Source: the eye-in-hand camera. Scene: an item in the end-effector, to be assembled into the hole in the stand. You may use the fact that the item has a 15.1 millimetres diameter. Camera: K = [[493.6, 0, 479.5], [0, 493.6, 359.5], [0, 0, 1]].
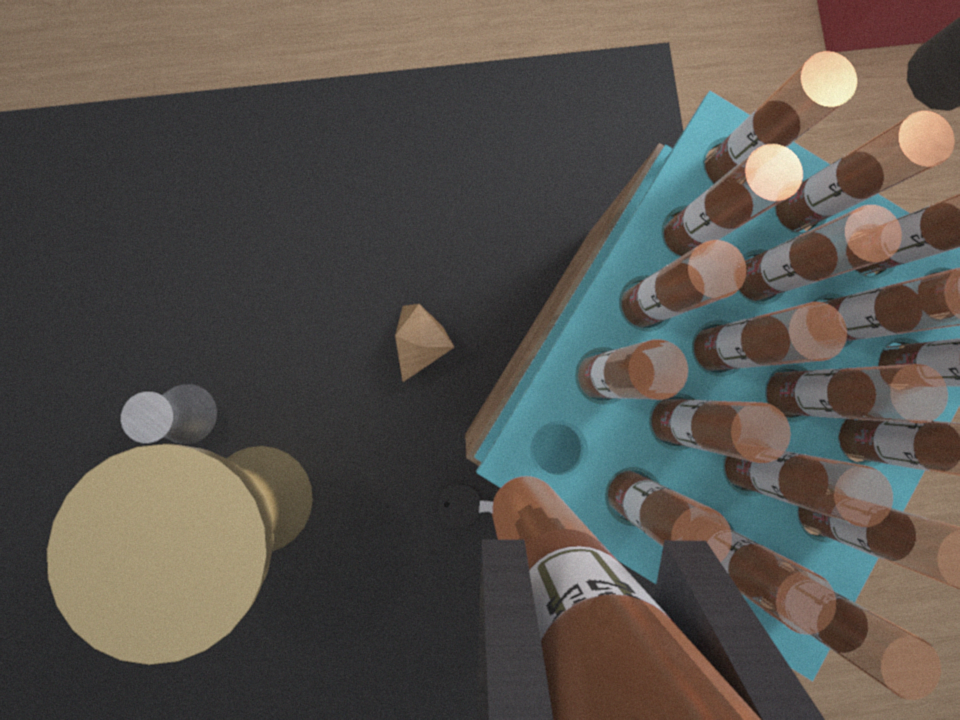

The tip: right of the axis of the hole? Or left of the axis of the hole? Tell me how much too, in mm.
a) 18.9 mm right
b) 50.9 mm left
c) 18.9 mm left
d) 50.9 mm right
c

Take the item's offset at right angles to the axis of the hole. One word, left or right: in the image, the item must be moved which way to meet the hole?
right

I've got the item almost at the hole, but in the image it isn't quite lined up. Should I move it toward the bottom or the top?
top

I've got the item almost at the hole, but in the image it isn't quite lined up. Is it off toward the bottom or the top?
bottom

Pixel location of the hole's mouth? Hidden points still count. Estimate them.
(559, 450)

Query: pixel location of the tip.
(525, 509)

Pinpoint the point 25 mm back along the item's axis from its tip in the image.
(543, 543)

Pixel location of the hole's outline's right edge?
(584, 450)

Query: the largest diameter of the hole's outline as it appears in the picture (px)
51

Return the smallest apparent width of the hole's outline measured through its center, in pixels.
50

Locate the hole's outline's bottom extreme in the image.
(559, 475)

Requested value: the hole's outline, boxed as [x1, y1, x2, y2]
[534, 424, 584, 475]

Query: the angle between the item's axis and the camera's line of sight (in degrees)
15

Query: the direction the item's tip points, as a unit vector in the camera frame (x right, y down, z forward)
[-0.03, 0.06, 1.00]

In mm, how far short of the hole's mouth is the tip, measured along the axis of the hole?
Can't tell exactly when looking along the axis: about 53 to 71 mm. A side view would settle it.

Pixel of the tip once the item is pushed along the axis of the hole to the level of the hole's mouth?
(504, 469)

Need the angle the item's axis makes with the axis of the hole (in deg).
0
